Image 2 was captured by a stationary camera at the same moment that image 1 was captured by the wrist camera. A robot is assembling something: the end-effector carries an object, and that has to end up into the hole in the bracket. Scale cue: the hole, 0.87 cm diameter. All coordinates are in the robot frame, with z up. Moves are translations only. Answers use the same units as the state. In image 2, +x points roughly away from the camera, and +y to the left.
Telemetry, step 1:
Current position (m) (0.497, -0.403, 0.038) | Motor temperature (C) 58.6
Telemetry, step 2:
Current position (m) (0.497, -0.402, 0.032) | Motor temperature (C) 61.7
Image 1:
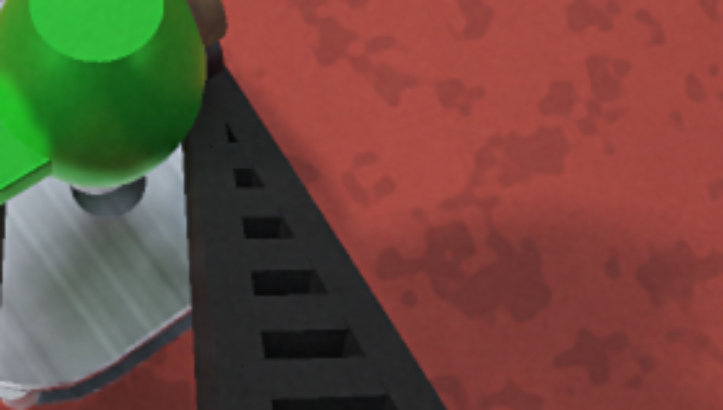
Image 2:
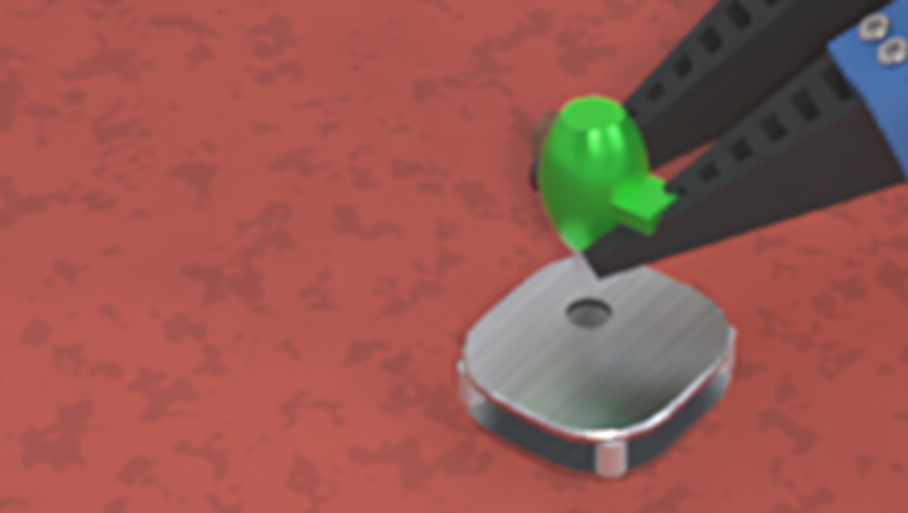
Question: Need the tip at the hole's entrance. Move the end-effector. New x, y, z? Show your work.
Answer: Now at (0.497, -0.402, 0.032)
Move by (0.000, 0.001, -0.009)
x: 0.497 + 0.000 = 0.497
y: -0.402 + 0.001 = -0.401
z: 0.032 - 0.009 = 0.023
Final answer: (0.497, -0.401, 0.023)
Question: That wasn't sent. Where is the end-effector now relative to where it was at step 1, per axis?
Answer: (0.000, 0.001, -0.006)
